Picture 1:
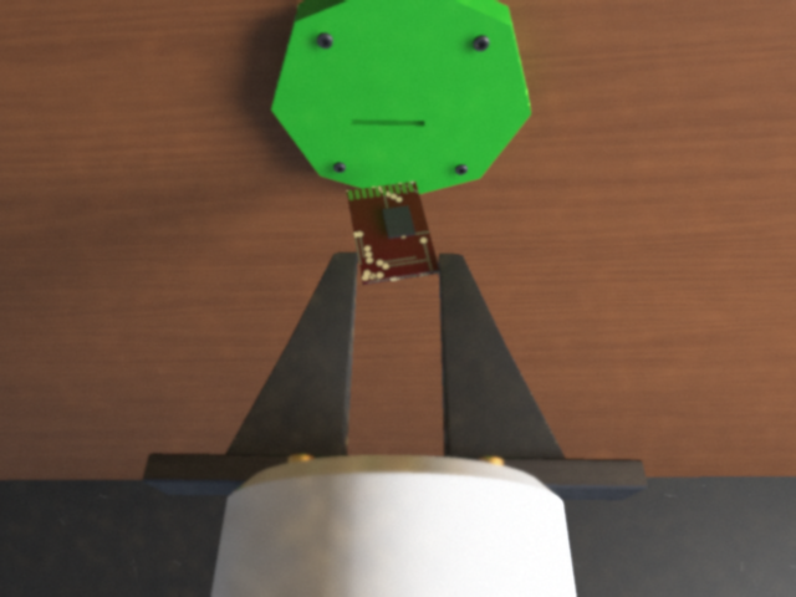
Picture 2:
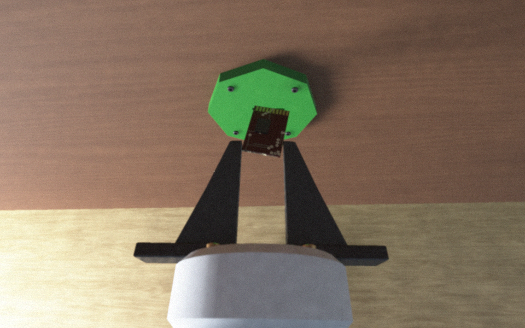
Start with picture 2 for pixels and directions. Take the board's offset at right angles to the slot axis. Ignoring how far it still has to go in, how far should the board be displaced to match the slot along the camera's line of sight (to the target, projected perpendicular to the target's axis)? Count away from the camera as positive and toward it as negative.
+14 mm
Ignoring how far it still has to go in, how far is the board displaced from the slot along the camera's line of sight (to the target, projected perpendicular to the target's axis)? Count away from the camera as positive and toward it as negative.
-14 mm
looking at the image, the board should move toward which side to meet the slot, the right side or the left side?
the left side
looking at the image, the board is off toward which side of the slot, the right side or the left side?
the right side
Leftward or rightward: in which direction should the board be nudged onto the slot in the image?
Leftward
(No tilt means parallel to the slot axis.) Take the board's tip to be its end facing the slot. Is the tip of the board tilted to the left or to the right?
The tip is tilted to the right.
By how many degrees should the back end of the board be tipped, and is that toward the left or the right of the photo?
11°, toward the right.
